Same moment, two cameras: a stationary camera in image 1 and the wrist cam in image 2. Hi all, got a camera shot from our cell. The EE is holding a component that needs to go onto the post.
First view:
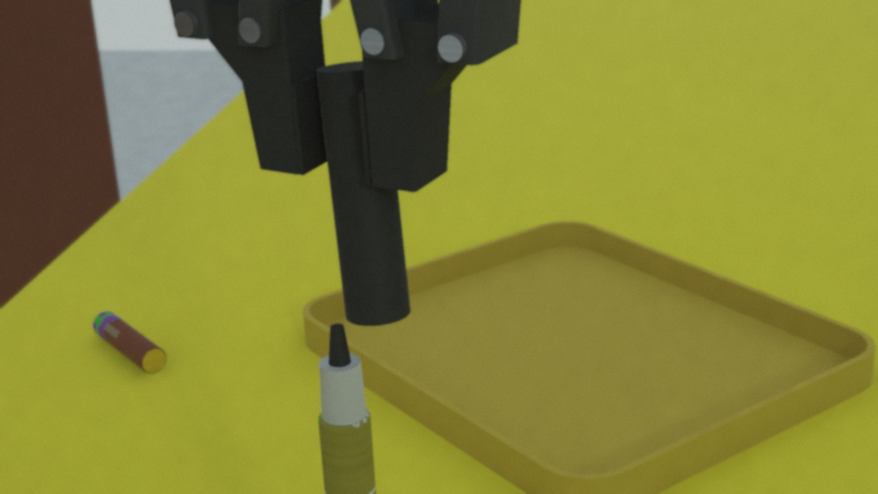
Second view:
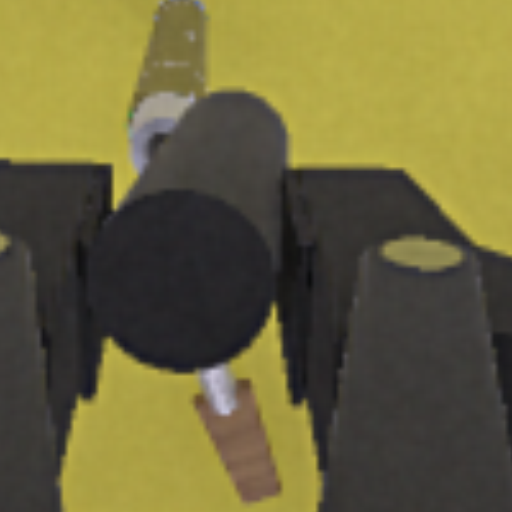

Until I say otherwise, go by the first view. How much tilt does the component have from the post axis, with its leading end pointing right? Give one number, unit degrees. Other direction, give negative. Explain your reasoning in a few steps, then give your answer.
Leading end at [378, 315]
30 mm back along its center line: [361, 164]
If it were straight, that would be at [368, 168]
The difference has a component of 6.4 px left
At about 5.38 px/mm, that's 6.4 / 5.38 = 1.2 mm
Its tail end leans asin(1.2 / 30) = 2° that way, so its leading end points right
Final answer: 2
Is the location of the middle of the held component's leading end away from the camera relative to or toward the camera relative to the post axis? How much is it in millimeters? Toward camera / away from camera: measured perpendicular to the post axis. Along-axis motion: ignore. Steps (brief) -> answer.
The first view: leading end at [378, 315], post at [337, 326]
The second view: leading end at [231, 146], post at [161, 168]
Let g be the gap along the axis, d the offset away from the first view's camera, and s the offset to the right in the first view
s ≈ 8.2 mm
In the first view it looks 1.4 mm out along the axis: 0.9 g + 0.43 d - 0.01 s = 1.4
In the second view it looks -3.4 mm out along the axis: 0.28 g - 0.72 d - 0.63 s = -3.4
Solving: g = 2.4 mm, d = -1.5 mm
Final answer: 1.5 mm toward
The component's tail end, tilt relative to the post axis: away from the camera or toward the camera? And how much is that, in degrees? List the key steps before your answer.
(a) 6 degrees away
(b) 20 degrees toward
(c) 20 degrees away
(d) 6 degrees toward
Leading end at [378, 315]
30 mm back along its center line: [361, 164]
If it were straight, that would be at [368, 168]
The difference has a component of 5.6 px away from the camera
At about 1.7 px/mm, that's 5.6 / 1.7 = 3.3 mm
Its tail end leans asin(3.3 / 30) = 6° that way, so its leading end points toward the camera
Final answer: a
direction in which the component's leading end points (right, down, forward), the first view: [0.09, 0.96, 0.27]
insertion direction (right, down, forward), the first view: [0.04, 0.93, 0.38]
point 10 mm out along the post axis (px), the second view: [157, 195]
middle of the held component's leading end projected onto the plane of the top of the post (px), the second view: [230, 141]
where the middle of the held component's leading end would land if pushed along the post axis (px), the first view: [379, 326]
